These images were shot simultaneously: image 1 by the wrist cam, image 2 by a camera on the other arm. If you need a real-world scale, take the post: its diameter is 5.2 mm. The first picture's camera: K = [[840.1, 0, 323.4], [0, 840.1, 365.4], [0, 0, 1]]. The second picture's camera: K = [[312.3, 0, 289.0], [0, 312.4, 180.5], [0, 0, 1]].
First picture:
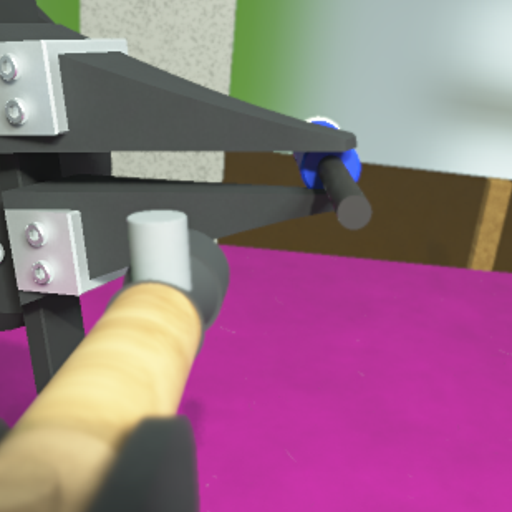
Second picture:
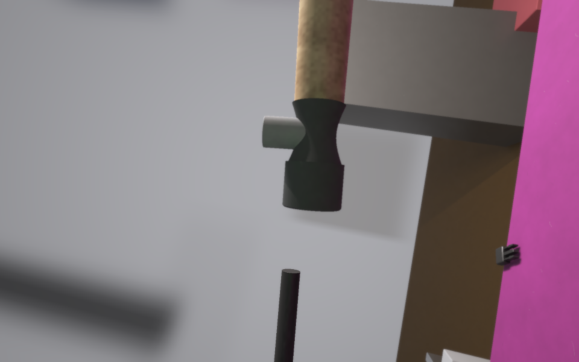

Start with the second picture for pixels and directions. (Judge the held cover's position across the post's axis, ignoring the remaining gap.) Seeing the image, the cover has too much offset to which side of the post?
The right
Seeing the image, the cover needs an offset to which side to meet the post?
The left
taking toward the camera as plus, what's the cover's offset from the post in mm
+24.4 mm
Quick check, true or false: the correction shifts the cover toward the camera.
False
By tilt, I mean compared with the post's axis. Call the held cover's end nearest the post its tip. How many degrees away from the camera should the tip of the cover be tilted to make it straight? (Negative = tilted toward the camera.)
-5°
